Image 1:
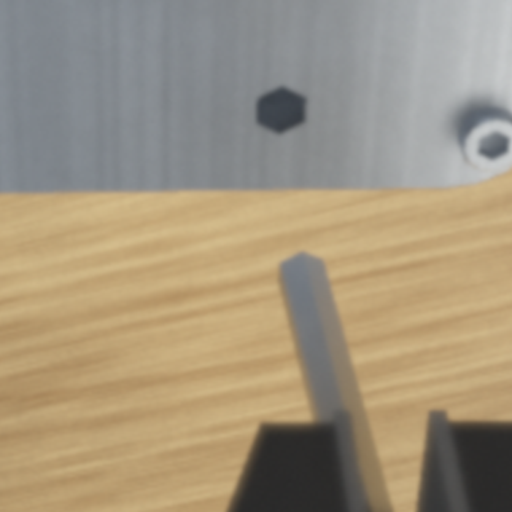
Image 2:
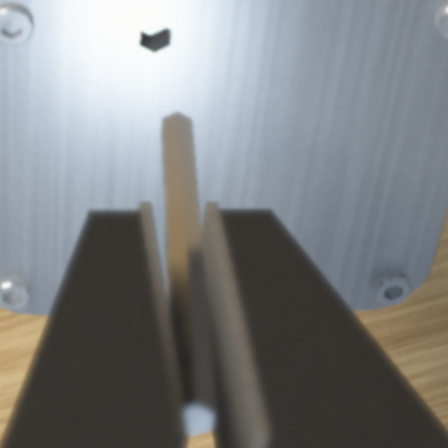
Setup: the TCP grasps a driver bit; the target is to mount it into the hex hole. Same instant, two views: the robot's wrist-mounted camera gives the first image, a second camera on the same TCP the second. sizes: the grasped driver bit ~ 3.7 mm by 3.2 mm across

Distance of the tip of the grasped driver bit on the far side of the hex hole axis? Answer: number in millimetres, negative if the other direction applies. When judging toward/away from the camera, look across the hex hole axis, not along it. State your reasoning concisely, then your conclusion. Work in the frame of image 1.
Image 1: tip at [300, 268], hex hole at [281, 110]
Image 2: tip at [176, 124], hex hole at [155, 38]
Let g be the gap along the axis, d the offset away from image 1's camera, and s the offset to the right in image 1
s ≈ -0.3 mm
In image 1 it looks 11.6 mm out along the axis: 0.51 g + 0.86 d = 11.6
In image 2 it looks 9.6 mm out along the axis: 0.56 g - 0.83 d - 0.05 s = 9.6
Solving: g = 19.7 mm, d = 1.8 mm
So: 1.8
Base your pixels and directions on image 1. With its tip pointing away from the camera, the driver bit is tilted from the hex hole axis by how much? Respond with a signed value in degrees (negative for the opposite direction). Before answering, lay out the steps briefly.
Tip at [300, 268]
10 mm back along its center line: [324, 362]
If it were straight, that would be at [312, 352]
The difference has a component of 13.6 px away from the camera
At about 11.23 px/mm, that's 13.6 / 11.23 = 1.2 mm
Its tail end leans asin(1.2 / 10) = 7° that way, so its tip points towards the camera
So: -7
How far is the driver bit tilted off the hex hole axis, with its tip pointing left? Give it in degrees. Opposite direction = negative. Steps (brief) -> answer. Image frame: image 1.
Tip at [300, 268]
10 mm back along its center line: [324, 362]
If it were straight, that would be at [312, 352]
The difference has a component of 11.2 px right
At about 14.53 px/mm, that's 11.2 / 14.53 = 0.8 mm
Its tail end leans asin(0.8 / 10) = 5° that way, so its tip points left
So: 5
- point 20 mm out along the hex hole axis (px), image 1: [301, 250]
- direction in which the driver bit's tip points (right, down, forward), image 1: [-0.11, -0.69, 0.72]
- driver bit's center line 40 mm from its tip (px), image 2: [191, 376]
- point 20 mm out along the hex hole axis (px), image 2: [175, 139]
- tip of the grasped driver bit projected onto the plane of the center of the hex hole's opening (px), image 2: [156, 25]
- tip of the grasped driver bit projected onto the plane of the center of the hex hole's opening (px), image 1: [280, 128]
